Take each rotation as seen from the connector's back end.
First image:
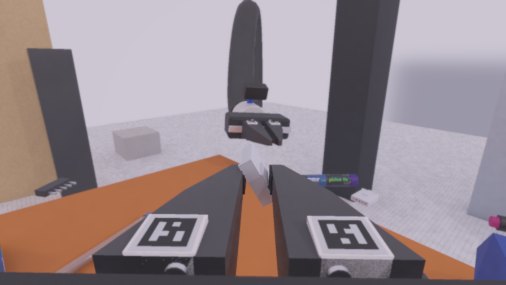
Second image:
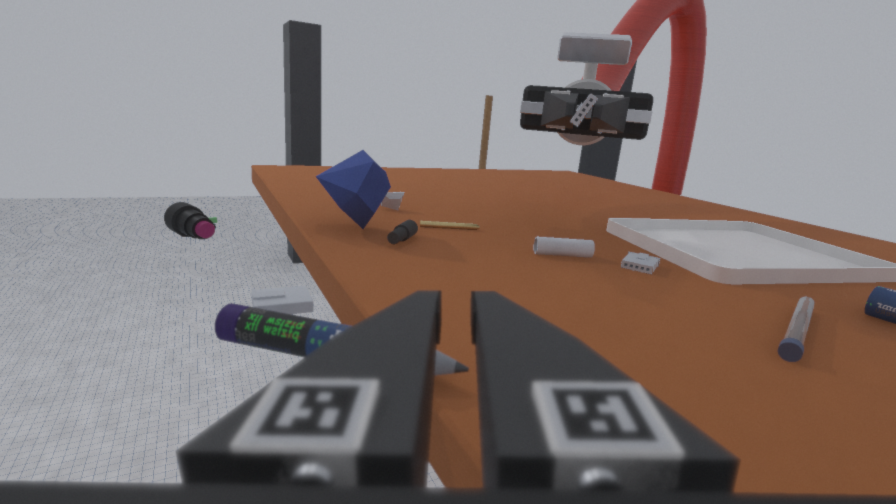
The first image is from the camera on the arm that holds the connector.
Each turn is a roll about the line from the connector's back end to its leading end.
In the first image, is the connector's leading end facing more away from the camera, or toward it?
Away
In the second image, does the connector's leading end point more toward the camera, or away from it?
Toward
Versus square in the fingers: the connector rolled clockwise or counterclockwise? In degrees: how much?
29° counterclockwise
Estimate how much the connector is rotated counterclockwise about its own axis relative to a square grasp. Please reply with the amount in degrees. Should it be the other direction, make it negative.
29
